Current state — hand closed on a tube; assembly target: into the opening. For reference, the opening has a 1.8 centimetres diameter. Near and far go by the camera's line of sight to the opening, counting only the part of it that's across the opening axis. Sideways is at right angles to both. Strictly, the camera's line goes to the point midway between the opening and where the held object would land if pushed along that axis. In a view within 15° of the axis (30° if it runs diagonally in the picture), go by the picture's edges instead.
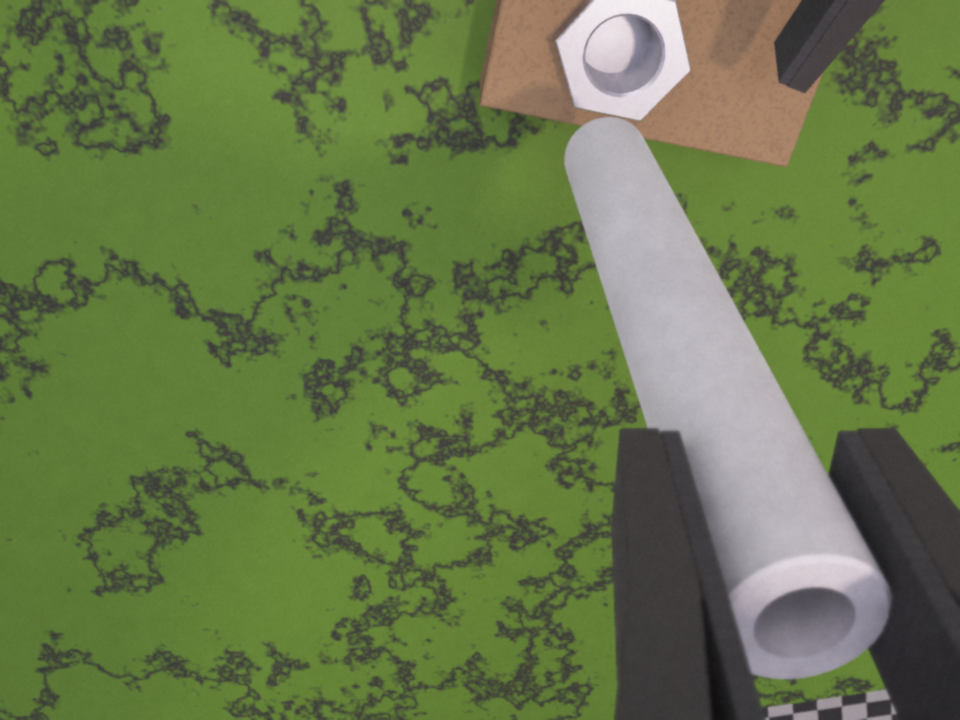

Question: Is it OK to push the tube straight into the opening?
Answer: Not yet. Tilt the tube's back end 2° towards the camera, pivoting on its tip. Move the tube 12.2 mm right and 6.3 mm towards the camera. Then push it straight in.

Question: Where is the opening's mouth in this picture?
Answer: [624, 56]

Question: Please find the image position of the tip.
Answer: [605, 157]

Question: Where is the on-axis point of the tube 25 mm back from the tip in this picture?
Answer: [626, 206]

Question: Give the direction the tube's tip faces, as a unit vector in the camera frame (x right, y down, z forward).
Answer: [-0.05, -0.53, 0.85]

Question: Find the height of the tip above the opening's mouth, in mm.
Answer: 38.3

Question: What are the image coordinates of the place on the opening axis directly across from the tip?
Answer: [649, 104]

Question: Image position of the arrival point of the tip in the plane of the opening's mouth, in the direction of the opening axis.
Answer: [587, 102]

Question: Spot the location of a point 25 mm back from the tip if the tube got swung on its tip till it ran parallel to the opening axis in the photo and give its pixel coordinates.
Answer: [621, 204]
